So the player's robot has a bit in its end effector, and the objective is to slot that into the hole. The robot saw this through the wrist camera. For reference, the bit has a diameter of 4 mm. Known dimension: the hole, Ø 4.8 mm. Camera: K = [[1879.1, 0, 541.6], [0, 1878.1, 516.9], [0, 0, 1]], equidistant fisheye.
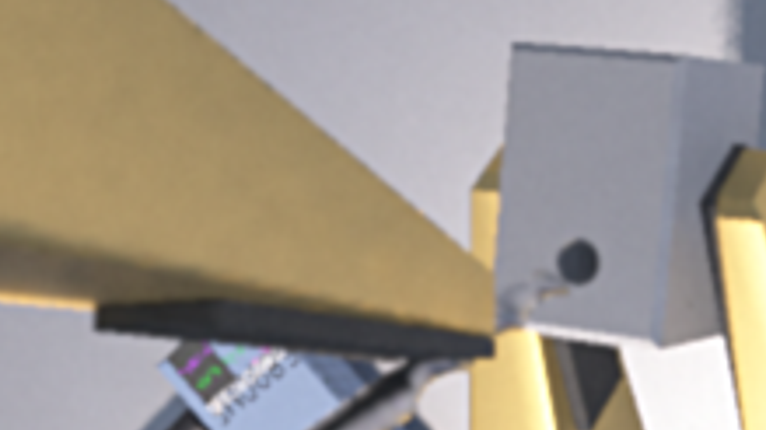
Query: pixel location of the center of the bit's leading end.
[551, 281]
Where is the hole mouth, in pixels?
[578, 262]
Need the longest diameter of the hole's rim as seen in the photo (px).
48 px
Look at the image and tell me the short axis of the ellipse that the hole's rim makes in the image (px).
43 px
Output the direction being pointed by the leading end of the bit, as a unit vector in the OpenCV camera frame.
[0.43, -0.41, 0.81]
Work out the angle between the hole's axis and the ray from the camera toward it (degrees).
25 deg
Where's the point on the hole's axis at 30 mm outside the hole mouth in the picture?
[426, 280]
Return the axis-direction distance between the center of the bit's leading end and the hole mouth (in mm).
14.9 mm
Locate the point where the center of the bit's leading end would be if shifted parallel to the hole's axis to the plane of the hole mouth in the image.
[618, 272]
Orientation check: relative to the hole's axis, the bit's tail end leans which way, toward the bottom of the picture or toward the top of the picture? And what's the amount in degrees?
down, 14 deg
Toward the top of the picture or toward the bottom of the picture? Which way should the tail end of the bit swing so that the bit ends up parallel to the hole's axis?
up
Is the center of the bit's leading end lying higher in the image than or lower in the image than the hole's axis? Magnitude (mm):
lower, 1.6 mm
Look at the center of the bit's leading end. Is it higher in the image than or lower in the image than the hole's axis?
lower
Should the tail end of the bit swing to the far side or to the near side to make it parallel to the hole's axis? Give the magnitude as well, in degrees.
near side, 2 deg
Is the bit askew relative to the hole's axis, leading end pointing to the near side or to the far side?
near side
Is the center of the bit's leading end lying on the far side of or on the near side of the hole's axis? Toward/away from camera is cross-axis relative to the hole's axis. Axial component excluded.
near side
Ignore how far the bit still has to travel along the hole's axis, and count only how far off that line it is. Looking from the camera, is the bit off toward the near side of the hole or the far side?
Near side
